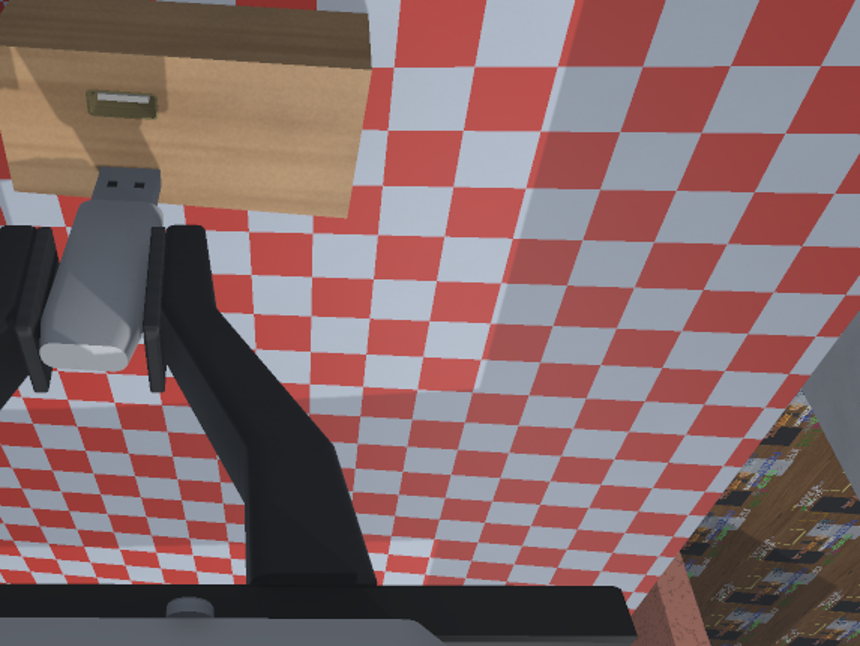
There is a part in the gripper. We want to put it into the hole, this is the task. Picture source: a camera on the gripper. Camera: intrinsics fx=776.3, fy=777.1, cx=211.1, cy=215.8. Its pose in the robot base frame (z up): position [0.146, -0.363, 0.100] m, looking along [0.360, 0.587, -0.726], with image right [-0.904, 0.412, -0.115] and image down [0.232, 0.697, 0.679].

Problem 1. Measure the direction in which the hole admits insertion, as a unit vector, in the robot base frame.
[0.00, 0.00, -1.00]
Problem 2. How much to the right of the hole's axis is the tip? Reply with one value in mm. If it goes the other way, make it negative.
+5.8
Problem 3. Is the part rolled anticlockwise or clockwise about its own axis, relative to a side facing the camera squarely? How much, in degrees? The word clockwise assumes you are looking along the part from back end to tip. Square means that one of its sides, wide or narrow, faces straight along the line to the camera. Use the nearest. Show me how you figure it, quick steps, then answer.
Across its tip, its midline runs from [101, 175] to [161, 177]
Square to the camera, that would run from [102, 168] to [160, 184]
So it's rolled about 16° anticlockwise
So: anticlockwise, 16°
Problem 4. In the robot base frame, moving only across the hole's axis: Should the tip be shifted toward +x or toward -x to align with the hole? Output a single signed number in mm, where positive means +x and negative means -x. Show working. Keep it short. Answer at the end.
Move to the right ≈ -5.8 mm, along [-0.74, 0.68, 0.00]
Move further from the camera ≈ -15.9 mm, along [0.68, 0.74, 0.00]
x: -5.8 × -0.74 + -15.9 × 0.68 = -6.5 mm
So: -6.5
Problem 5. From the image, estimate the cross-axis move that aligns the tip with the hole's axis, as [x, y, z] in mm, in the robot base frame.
[-6.5, -15.7, 0.0]
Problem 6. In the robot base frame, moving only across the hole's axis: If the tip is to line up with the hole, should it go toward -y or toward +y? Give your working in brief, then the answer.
Move to the right ≈ -5.8 mm, along [-0.74, 0.68, 0.00]
Move further from the camera ≈ -15.9 mm, along [0.68, 0.74, 0.00]
y: -5.8 × 0.68 + -15.9 × 0.74 = -15.7 mm
So: -y
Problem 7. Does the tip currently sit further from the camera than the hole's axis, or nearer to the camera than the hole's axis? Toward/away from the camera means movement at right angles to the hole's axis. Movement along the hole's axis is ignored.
further
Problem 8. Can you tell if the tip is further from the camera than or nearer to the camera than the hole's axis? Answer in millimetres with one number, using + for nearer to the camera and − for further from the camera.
-15.9
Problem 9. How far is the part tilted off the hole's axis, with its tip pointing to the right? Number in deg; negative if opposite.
-1
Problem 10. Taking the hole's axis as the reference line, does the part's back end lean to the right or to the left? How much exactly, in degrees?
right, 1°
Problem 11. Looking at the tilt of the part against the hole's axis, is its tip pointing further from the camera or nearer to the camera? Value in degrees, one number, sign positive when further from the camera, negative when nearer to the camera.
+4
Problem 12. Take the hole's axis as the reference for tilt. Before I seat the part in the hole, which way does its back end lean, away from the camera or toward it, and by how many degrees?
Toward the camera, by 4 degrees.
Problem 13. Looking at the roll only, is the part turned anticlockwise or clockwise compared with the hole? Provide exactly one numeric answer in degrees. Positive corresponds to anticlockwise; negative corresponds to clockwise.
+1
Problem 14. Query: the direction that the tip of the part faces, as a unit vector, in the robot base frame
[0.06, 0.04, -1.00]
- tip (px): [131, 176]
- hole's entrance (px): [122, 104]
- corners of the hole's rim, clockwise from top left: [87, 91], [155, 95], [156, 118], [90, 113]
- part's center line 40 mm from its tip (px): [92, 324]
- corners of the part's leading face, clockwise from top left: [100, 166], [160, 168], [161, 186], [103, 184]
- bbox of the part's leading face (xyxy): [100, 166, 161, 186]
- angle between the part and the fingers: 6°
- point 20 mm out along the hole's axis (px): [98, 173]
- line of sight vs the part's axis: 38°
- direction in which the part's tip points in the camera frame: [0.08, -0.64, 0.77]
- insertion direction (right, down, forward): [0.11, -0.68, 0.73]
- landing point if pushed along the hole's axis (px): [131, 174]
